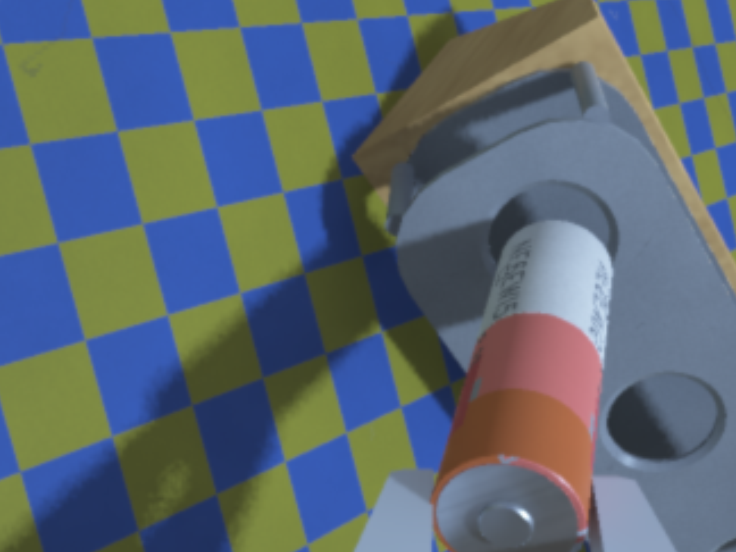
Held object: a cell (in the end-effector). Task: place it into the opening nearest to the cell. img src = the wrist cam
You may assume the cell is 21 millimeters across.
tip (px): [555, 269]
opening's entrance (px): [549, 242]
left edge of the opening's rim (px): [489, 252]
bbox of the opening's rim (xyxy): [489, 188, 610, 294]
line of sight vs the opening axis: 29 degrees
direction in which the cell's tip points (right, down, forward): [0.19, -0.47, 0.86]
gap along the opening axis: 8.9 mm
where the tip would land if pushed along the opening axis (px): [551, 247]
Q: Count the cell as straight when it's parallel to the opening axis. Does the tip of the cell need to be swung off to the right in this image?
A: No.
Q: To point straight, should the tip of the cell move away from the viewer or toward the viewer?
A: toward
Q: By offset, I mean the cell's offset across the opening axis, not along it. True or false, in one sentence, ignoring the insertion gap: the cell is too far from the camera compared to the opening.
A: True, it is too far from the camera.
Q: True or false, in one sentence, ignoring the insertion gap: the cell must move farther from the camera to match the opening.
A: False, it must not move farther from the camera.
